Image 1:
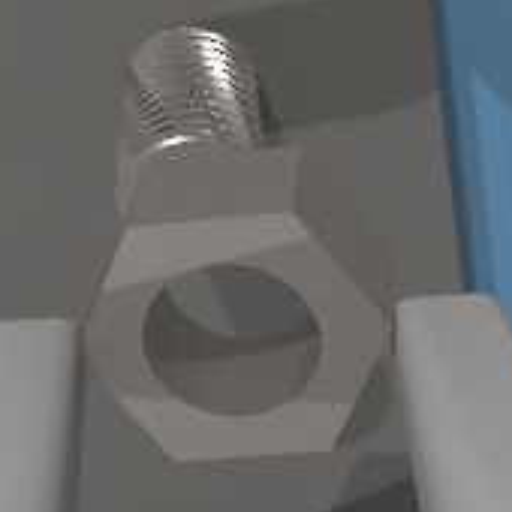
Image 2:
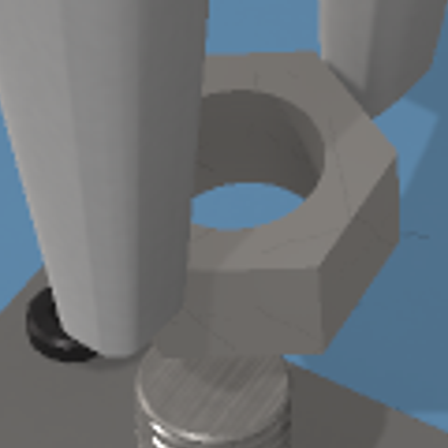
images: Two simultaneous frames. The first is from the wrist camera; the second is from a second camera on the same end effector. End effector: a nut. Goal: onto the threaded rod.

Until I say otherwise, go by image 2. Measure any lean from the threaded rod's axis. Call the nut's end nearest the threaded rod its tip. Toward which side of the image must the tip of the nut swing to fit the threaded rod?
Left

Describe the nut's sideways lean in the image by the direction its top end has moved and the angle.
Left, 4°

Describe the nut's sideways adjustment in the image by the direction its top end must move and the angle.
Right, 4°

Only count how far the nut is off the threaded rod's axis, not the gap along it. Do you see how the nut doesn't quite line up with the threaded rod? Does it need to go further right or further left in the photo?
It needs to go further left.

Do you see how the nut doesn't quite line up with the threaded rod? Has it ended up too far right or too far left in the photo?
It's ended up too far right.

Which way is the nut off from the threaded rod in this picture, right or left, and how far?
Right, 1.8 mm

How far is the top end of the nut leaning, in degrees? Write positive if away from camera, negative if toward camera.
-6°

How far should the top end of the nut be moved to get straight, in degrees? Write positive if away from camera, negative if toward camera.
+6°

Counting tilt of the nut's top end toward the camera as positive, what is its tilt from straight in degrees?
6°

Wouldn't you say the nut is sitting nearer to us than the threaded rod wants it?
No

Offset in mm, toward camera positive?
-2.6 mm
